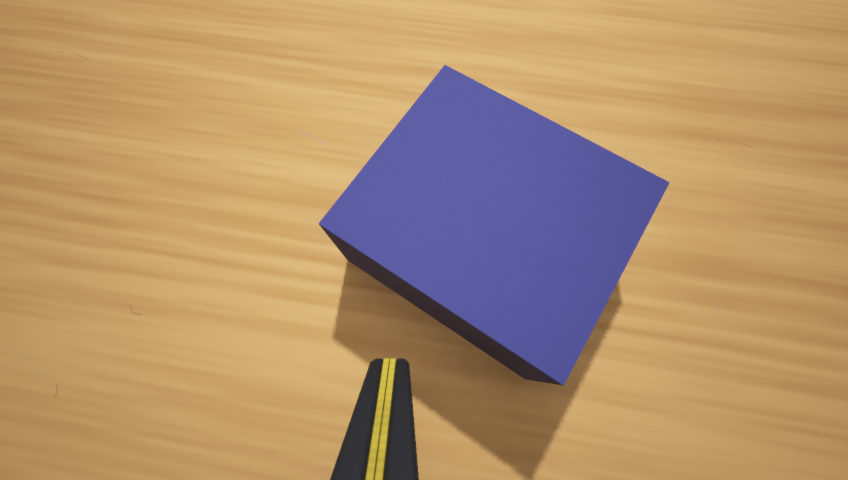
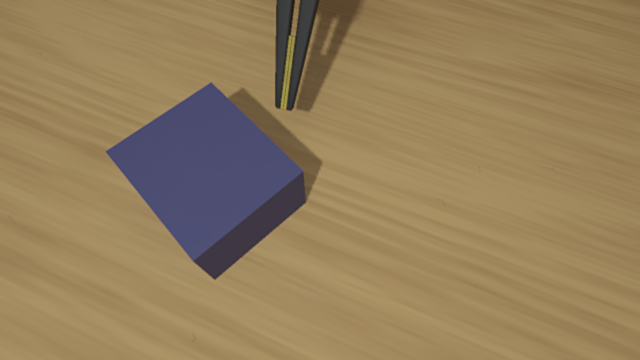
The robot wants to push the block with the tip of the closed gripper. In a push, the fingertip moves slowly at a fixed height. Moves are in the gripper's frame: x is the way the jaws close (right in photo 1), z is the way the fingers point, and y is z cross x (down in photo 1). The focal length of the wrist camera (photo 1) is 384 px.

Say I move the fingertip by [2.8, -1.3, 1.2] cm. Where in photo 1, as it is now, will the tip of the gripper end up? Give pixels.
[495, 295]

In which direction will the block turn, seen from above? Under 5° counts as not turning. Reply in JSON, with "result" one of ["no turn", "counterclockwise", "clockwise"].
{"result": "counterclockwise"}

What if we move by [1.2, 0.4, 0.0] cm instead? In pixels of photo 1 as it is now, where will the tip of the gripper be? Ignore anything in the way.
[437, 376]

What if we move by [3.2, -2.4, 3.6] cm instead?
[498, 221]

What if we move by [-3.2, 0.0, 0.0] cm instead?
[264, 363]

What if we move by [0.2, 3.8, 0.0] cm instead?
[402, 461]

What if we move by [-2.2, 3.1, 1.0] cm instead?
[328, 417]
